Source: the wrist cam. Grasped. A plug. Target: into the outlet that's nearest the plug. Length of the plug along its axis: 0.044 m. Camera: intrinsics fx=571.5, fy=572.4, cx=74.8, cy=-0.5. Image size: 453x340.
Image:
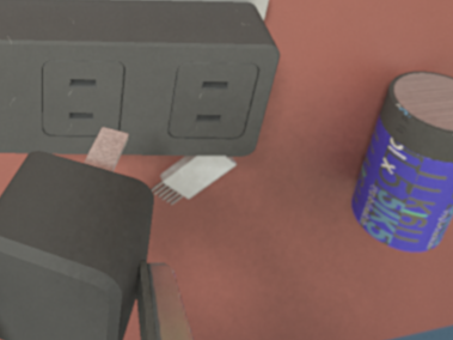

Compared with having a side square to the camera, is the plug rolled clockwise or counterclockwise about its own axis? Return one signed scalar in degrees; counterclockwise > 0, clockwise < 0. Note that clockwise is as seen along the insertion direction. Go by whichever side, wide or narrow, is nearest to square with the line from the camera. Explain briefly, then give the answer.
Across its tip, its midline runs from (101, 149) to (126, 156)
Square to the camera, that would run from (102, 147) to (126, 159)
So it's rolled about 16° counterclockwise
Answer: 16

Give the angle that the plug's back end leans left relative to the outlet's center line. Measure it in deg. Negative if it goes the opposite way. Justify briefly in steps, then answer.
Tip at (114, 153)
30 mm back along its center line: (68, 251)
If it were straight, that would be at (124, 269)
The difference has a component of 54.9 px left
At about 5.16 px/mm, that's 54.9 / 5.16 = 10.6 mm
Its back end leans asin(10.6 / 30) = 21° that way, so its tip points right
Answer: 21

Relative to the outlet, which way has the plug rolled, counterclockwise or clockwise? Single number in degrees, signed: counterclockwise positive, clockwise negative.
1

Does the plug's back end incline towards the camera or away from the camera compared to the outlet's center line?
Towards

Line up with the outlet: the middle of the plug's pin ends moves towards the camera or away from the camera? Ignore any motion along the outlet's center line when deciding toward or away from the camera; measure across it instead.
Away
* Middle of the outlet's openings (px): (82, 100)
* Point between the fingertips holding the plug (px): (56, 272)
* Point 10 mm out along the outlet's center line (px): (83, 124)
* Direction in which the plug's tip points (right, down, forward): [0.35, -0.41, 0.84]
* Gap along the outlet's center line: 30.4 mm
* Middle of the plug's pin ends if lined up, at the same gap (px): (84, 182)
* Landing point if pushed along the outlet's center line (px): (107, 72)
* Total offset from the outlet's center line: 12.3 mm
